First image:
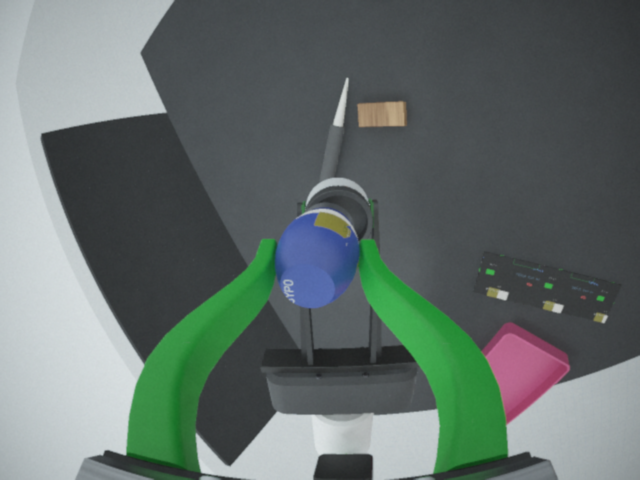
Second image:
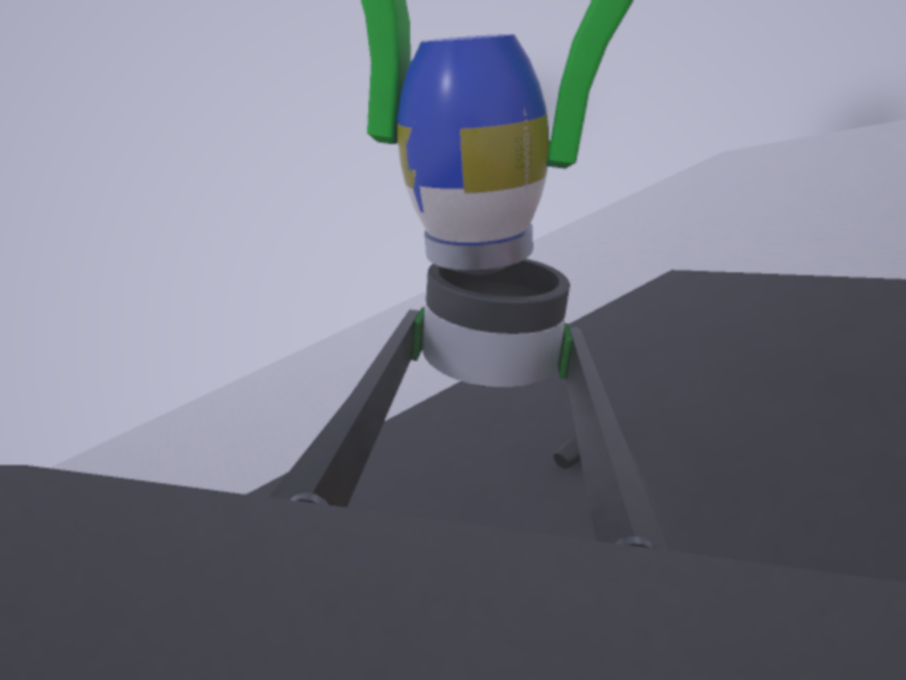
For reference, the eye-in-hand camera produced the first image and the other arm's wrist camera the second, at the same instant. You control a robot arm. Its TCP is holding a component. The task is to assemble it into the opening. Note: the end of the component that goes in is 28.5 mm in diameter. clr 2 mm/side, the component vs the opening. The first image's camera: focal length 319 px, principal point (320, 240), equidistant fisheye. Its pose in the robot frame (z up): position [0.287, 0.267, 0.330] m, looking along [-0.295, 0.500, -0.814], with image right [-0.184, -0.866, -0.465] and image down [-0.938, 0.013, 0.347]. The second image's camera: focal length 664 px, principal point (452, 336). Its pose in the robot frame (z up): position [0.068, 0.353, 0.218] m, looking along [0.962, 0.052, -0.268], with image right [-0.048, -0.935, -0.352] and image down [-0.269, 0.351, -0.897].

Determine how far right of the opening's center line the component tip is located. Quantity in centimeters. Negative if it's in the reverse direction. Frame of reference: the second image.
-0.5
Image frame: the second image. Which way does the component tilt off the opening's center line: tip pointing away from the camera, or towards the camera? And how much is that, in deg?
away, 2°
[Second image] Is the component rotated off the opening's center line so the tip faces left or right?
right
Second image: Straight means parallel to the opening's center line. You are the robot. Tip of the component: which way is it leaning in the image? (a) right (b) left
a
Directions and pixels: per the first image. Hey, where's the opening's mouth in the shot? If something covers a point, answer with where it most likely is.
(338, 223)
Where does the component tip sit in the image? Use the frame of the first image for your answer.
(328, 223)
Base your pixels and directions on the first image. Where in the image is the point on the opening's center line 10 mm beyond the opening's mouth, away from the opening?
(338, 231)
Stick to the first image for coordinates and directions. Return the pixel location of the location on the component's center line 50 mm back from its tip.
(310, 277)
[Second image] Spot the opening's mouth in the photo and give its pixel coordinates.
(498, 274)
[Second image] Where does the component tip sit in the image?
(480, 267)
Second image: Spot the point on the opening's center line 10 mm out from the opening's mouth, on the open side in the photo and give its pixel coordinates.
(502, 238)
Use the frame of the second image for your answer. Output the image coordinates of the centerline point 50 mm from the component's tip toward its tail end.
(469, 67)
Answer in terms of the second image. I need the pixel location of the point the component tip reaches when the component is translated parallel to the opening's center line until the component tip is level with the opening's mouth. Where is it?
(479, 271)
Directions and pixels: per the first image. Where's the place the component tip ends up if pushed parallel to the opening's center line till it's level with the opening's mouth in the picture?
(328, 222)
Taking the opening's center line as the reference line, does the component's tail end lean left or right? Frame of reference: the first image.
left
